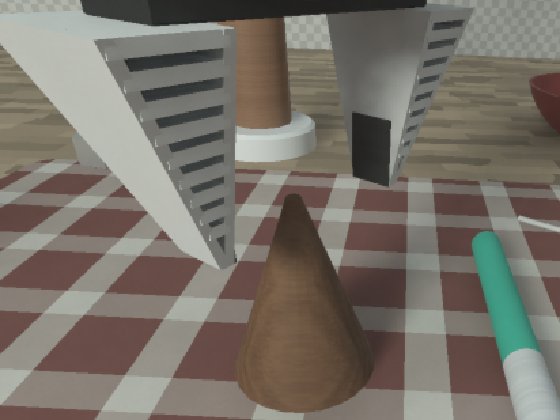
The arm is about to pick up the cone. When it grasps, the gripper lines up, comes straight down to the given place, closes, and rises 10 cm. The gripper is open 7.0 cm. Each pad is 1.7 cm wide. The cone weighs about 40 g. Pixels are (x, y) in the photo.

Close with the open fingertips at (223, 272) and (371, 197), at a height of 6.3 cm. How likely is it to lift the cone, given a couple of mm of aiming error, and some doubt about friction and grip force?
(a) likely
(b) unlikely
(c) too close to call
a
